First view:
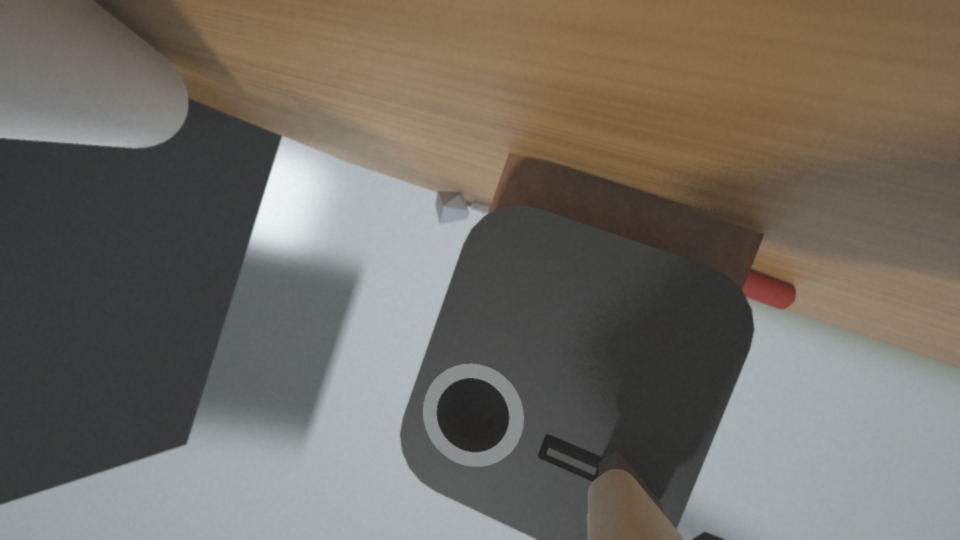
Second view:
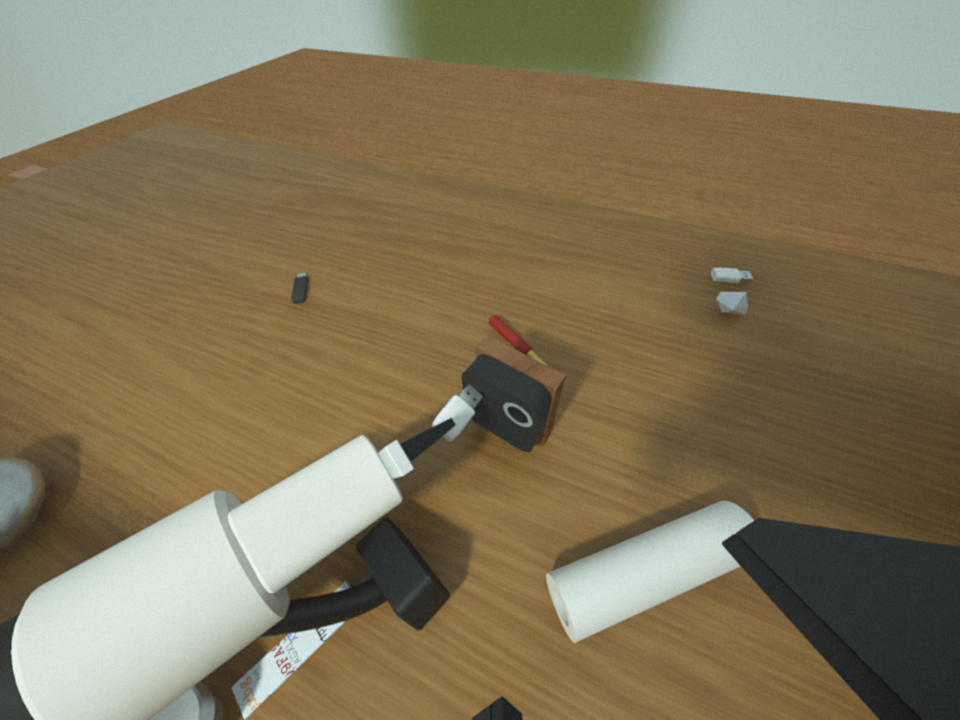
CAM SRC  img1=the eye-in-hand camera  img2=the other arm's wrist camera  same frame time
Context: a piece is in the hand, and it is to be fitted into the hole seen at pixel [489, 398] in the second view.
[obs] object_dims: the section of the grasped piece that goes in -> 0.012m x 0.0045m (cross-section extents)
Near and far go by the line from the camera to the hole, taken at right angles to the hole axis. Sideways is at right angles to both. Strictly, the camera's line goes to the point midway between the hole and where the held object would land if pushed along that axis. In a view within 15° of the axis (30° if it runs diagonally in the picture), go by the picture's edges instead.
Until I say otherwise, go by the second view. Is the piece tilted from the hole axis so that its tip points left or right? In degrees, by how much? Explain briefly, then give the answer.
Tip at (474, 391)
20 mm back along its center line: (456, 414)
If it were straight, that would be at (455, 413)
The difference has a component of 1.3 px right
At about 1.65 px/mm, that's 1.3 / 1.65 = 0.8 mm
Its rear end leans asin(0.8 / 20) = 2° that way, so its tip points left
Answer: Left, 2°
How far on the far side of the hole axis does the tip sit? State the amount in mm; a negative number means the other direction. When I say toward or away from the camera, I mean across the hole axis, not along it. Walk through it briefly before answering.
The second view: tip at (474, 391), hole at (489, 398)
The first view: tip at (629, 482), hole at (573, 458)
Let g be the gap along the axis, d the offset away from the second view's camera, and s the offset to the right in the second view
s ≈ -9.9 mm
In the second view it looks 2.2 mm out along the axis: 0.89 g + 0.45 d + 0.01 s = 2.2
In the first view it looks 3.3 mm out along the axis: 0.4 g - 0.68 d - 0.61 s = 3.3
Solving: g = 0.4 mm, d = 4.3 mm
Answer: 4.3
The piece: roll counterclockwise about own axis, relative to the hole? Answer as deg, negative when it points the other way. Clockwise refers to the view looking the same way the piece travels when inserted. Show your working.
Across its tip, its midline runs from (467, 384) to (481, 397)
Matched to the hole, that would run from (467, 386) to (482, 395)
So it's rolled about 29° clockwise
Answer: -29
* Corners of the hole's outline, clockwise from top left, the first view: (546, 432), (610, 460), (600, 485), (536, 457)
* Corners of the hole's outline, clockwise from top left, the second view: (480, 391), (497, 401), (497, 405), (481, 395)
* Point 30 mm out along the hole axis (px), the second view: (460, 433)
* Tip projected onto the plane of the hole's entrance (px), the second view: (475, 390)
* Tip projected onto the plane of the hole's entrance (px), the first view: (629, 481)
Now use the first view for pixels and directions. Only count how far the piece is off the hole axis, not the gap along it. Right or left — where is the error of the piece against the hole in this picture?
Right
